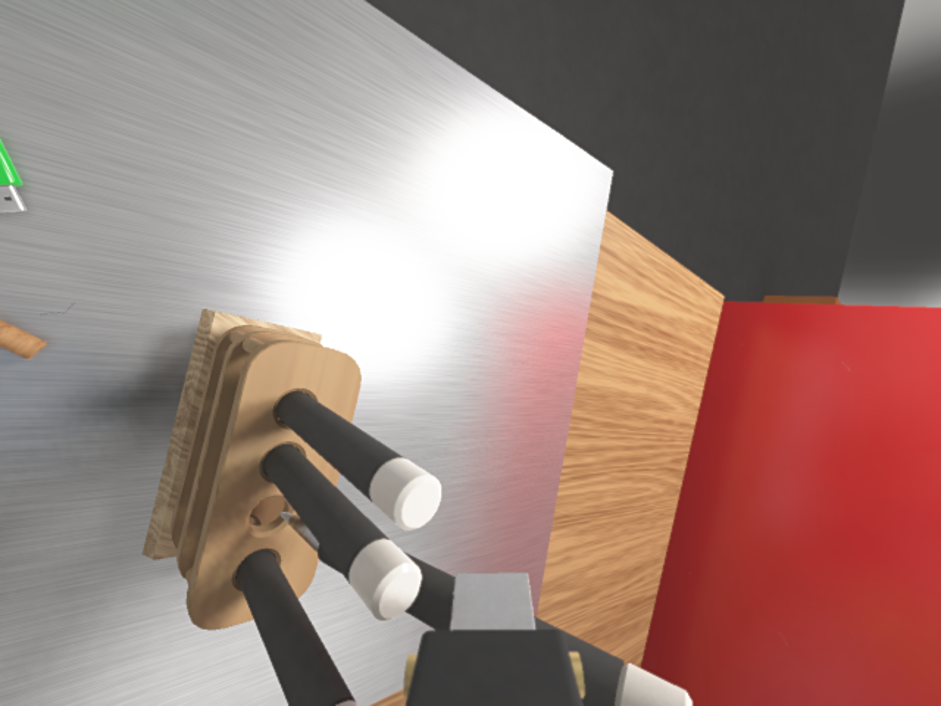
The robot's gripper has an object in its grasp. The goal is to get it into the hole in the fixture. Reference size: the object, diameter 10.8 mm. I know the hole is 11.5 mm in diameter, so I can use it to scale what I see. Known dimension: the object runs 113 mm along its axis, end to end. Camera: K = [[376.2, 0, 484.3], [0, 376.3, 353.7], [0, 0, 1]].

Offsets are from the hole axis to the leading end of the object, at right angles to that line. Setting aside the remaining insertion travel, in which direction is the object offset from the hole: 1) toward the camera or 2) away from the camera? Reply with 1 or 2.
1

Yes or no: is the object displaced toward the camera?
Yes

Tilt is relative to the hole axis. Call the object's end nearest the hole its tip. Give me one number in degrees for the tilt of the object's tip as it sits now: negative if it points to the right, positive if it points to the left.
+15°

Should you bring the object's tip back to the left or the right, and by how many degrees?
The right, 15°

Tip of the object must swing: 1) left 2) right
2

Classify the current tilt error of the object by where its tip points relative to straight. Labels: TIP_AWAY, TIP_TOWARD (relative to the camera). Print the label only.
TIP_TOWARD

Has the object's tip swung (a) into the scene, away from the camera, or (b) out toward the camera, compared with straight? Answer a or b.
b

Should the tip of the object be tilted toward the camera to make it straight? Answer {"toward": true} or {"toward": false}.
{"toward": false}

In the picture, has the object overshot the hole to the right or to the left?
It has overshot to the right.
